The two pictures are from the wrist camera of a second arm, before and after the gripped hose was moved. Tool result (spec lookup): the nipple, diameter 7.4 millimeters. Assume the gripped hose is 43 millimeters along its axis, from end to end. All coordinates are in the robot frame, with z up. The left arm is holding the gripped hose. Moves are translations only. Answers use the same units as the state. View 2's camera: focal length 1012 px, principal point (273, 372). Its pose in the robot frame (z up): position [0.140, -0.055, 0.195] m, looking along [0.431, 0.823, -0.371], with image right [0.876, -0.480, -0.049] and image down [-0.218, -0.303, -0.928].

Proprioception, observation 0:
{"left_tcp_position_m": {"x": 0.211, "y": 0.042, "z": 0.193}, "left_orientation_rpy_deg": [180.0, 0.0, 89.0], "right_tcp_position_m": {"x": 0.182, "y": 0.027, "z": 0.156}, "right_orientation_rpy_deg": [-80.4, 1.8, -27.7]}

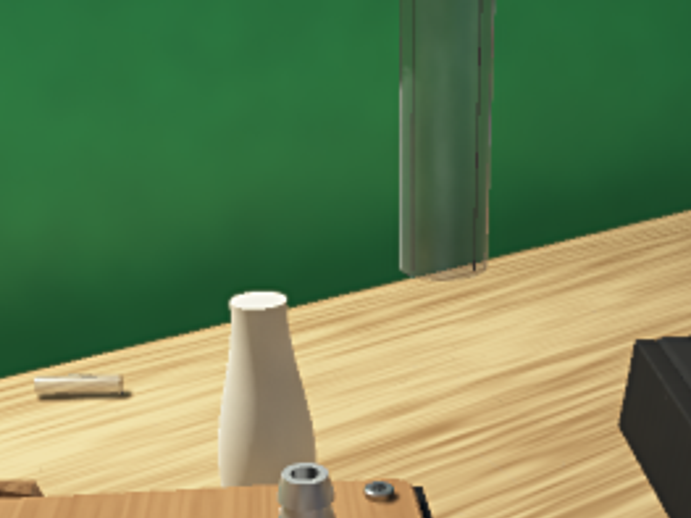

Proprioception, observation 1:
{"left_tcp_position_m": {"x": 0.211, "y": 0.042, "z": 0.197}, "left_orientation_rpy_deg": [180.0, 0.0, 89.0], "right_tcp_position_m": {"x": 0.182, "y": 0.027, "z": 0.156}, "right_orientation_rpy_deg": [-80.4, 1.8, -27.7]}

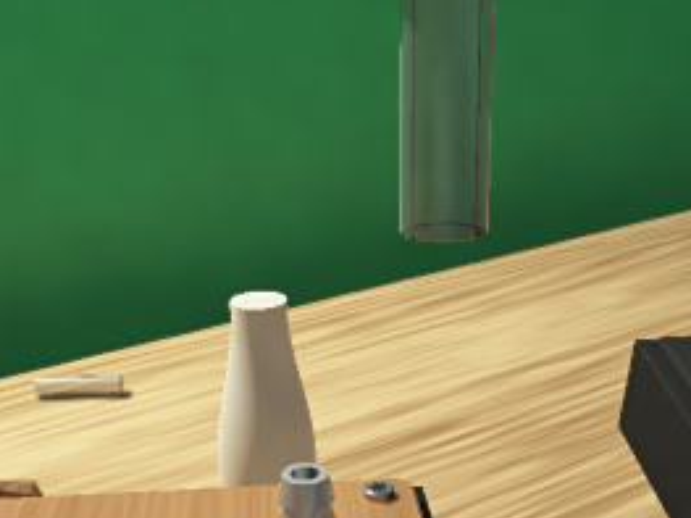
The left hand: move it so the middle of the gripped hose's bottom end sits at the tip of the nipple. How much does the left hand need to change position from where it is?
{"x": -0.021, "y": 0.000, "z": -0.027}

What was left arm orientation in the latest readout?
[180.0, 0.0, 89.0]

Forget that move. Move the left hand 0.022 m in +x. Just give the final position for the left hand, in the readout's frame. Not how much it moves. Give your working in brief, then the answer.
Now at {"x": 0.211, "y": 0.042, "z": 0.197}
Move by {"x": 0.022, "y": 0.000, "z": 0.000}
x: 0.211 + 0.022 = 0.233
y: 0.042 + 0.000 = 0.042
z: 0.197 + 0.000 = 0.197
Answer: {"x": 0.233, "y": 0.042, "z": 0.197}
